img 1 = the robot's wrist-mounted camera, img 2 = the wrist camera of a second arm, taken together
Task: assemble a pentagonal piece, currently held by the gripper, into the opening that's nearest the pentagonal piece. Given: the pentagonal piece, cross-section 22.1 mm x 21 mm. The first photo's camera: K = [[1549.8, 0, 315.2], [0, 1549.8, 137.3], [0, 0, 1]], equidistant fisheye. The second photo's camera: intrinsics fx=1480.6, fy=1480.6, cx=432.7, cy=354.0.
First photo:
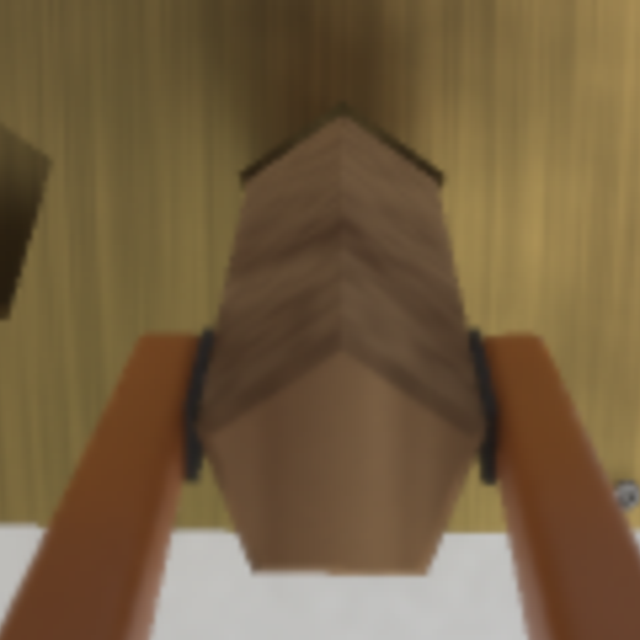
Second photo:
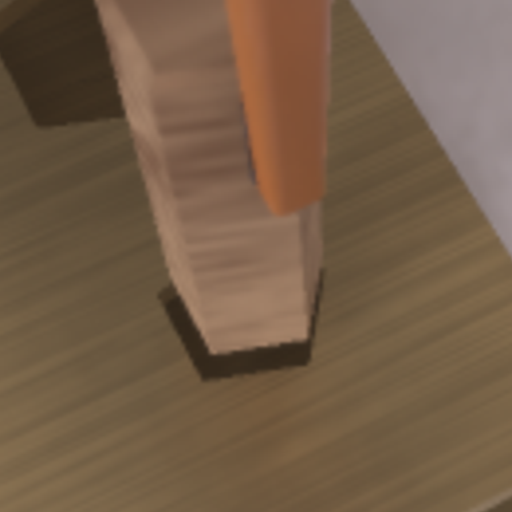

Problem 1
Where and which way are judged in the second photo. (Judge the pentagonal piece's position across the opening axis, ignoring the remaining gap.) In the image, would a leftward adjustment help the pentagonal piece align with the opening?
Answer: Yes

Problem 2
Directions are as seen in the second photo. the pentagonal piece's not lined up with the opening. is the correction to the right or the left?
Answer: to the left
